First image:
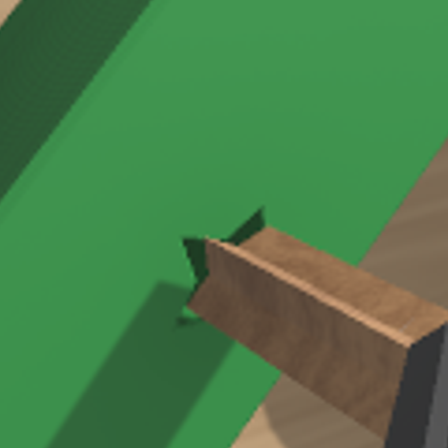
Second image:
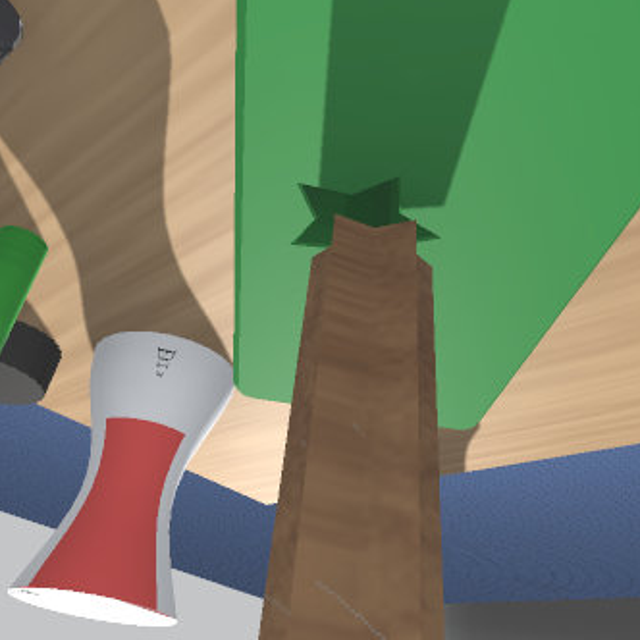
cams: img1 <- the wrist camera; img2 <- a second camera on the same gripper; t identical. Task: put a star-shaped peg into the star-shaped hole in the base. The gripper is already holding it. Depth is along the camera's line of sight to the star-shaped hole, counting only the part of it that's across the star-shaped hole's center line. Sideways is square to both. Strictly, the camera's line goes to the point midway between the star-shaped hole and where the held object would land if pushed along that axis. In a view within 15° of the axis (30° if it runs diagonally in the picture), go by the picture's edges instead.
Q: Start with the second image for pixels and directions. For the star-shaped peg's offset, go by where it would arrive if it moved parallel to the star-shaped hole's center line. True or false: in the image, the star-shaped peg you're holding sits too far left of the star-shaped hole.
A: False
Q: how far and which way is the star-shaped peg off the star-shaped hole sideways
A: 1.7 mm right
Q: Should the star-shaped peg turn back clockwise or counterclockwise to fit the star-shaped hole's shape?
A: counterclockwise
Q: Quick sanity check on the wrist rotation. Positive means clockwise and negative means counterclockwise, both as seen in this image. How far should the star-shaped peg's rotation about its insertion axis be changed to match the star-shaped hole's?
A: -11°
